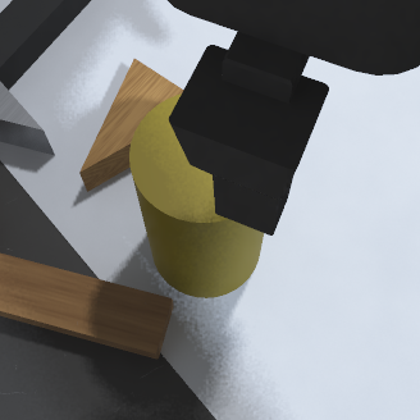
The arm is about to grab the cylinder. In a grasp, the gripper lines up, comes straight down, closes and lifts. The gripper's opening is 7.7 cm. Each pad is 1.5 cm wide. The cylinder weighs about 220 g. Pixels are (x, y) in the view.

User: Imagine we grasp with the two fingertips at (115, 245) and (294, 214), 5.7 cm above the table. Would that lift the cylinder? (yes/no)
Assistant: yes
